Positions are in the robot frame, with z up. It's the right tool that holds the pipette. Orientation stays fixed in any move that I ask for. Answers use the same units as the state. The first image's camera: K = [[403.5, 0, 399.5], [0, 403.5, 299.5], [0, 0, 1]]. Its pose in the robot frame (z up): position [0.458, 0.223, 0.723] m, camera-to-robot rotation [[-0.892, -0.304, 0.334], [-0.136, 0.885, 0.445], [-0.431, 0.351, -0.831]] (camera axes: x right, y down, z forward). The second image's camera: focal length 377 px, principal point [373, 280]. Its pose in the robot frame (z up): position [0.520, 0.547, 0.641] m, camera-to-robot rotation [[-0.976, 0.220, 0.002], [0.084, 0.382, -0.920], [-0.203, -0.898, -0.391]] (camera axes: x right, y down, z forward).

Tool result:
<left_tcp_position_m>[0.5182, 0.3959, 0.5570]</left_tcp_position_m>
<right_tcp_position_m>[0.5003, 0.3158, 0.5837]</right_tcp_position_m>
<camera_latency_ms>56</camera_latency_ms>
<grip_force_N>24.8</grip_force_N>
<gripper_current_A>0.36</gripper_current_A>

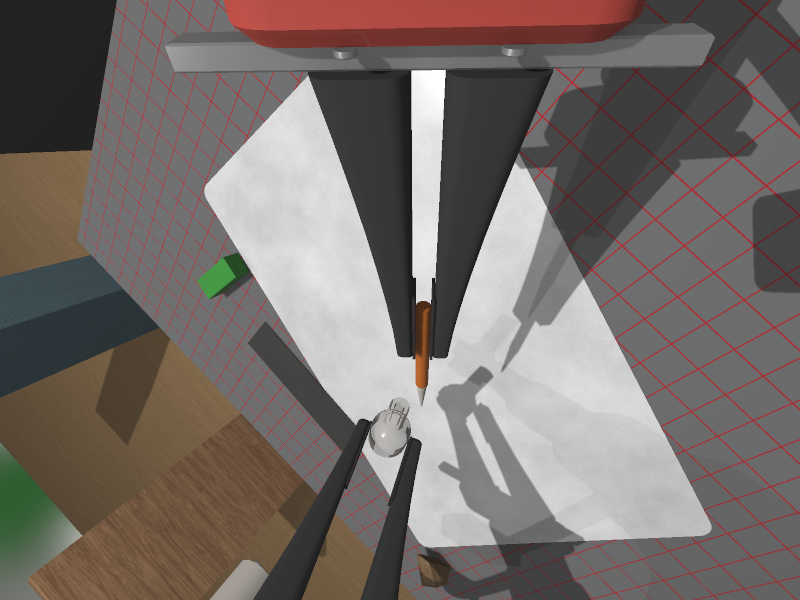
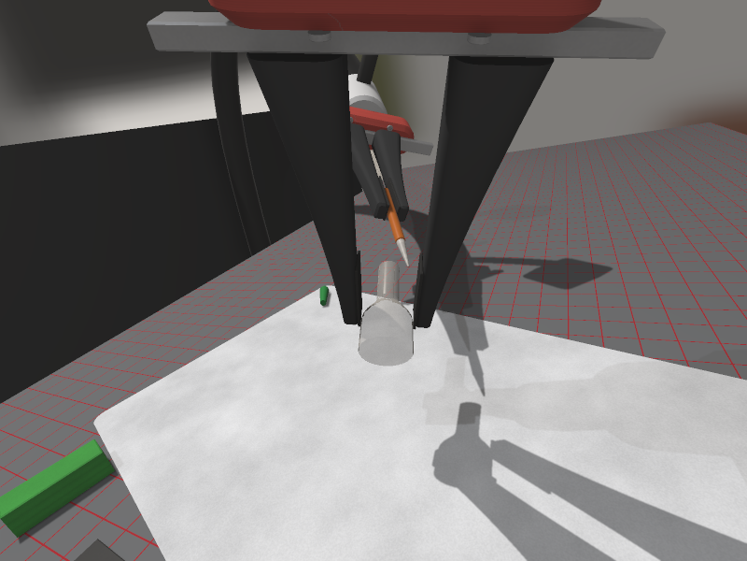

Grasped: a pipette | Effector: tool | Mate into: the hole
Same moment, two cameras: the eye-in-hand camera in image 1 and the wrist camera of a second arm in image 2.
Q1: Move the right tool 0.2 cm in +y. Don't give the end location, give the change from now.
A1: [0.0000, 0.0020, 0.0000]
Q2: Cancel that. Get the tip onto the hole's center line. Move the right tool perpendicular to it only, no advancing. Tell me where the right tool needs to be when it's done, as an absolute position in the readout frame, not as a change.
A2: [0.5097, 0.3157, 0.5886]
